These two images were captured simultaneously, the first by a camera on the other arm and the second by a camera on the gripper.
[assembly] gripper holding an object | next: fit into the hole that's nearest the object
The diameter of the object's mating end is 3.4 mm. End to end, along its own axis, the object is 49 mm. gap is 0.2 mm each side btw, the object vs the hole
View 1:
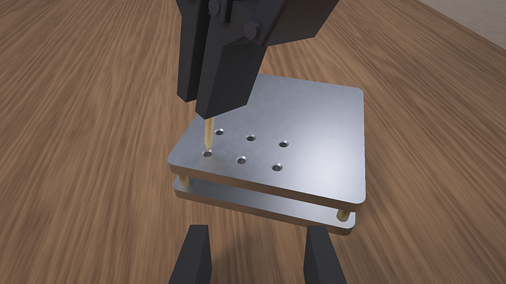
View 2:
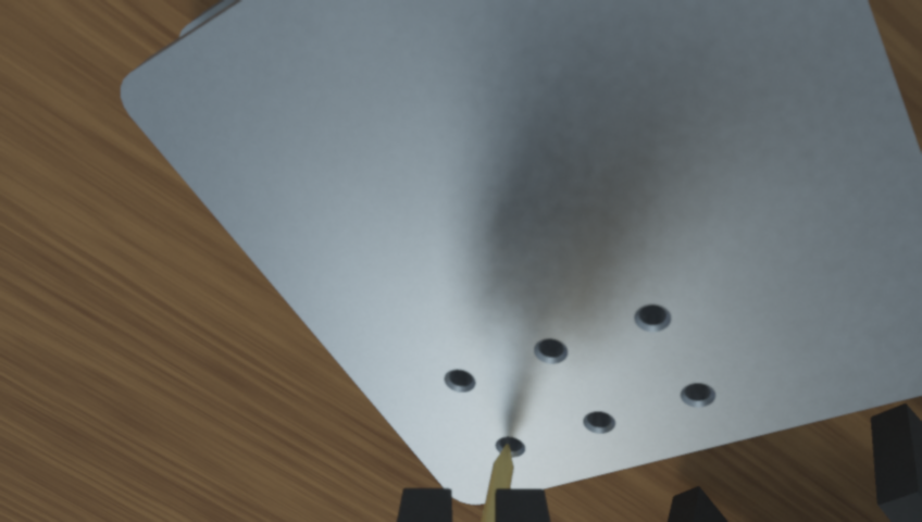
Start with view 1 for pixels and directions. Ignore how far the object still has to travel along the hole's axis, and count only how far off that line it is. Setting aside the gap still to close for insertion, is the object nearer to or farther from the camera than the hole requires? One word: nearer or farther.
farther

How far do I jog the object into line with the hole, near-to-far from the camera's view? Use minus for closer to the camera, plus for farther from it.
-0.7 mm

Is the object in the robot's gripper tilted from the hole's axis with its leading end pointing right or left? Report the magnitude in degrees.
7° left

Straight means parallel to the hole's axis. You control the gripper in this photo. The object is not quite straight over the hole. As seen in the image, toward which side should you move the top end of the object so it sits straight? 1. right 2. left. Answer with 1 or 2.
2

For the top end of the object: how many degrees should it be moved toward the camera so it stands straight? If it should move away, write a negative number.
+5°

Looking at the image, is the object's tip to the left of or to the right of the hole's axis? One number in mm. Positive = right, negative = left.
+0.2

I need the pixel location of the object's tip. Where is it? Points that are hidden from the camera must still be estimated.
(207, 151)

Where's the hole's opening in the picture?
(207, 153)

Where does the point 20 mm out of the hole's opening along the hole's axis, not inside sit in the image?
(203, 117)

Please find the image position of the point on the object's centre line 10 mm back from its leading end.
(209, 133)

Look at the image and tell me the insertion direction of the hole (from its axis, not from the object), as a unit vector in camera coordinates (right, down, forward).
[-0.02, 0.75, 0.66]

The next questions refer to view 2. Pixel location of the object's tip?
(507, 445)

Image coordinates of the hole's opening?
(510, 447)

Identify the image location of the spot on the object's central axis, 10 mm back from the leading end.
(499, 488)

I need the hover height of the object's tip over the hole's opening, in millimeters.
0.2

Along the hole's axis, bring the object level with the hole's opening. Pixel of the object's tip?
(507, 444)

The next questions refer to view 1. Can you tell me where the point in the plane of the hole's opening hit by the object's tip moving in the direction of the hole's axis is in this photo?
(208, 152)
